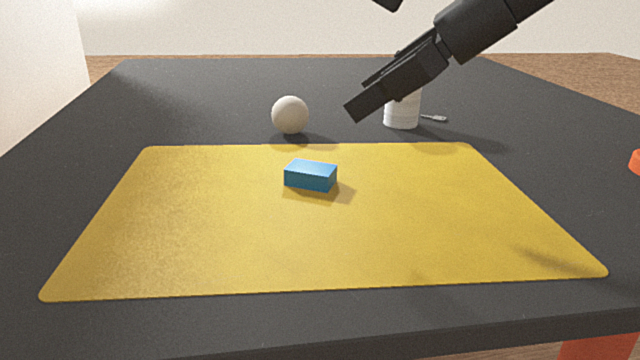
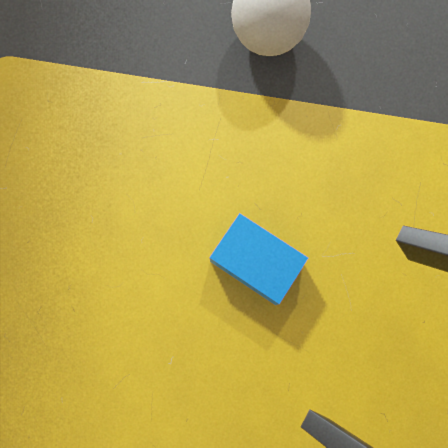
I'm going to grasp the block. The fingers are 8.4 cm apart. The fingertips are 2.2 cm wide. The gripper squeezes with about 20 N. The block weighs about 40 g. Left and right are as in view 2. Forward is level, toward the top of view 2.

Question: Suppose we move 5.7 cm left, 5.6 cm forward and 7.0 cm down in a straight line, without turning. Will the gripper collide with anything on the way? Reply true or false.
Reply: false
